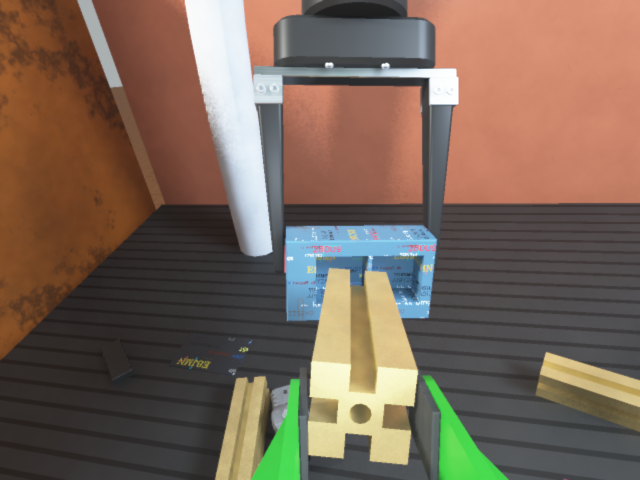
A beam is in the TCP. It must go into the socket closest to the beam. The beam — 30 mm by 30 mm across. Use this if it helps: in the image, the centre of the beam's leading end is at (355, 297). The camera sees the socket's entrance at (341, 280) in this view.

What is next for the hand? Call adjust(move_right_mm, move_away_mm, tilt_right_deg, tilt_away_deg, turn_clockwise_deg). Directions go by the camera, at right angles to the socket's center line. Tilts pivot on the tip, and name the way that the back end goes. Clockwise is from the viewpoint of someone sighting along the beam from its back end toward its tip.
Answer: adjust(-4.9, 1.5, 5, 11, -3)
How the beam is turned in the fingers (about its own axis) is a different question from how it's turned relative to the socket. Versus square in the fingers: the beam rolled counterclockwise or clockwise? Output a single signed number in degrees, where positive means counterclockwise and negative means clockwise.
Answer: -5
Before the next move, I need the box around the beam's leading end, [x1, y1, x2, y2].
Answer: [325, 268, 386, 326]
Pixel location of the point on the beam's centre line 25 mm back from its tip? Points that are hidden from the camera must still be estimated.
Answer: (356, 313)
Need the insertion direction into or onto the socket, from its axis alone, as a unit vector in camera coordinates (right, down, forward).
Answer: [-0.06, -0.34, 0.94]
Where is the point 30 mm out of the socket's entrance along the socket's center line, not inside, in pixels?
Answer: (347, 304)
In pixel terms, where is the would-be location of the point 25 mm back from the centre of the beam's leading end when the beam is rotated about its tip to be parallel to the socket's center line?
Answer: (362, 321)
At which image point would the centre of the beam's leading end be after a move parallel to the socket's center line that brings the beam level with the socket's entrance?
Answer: (349, 276)
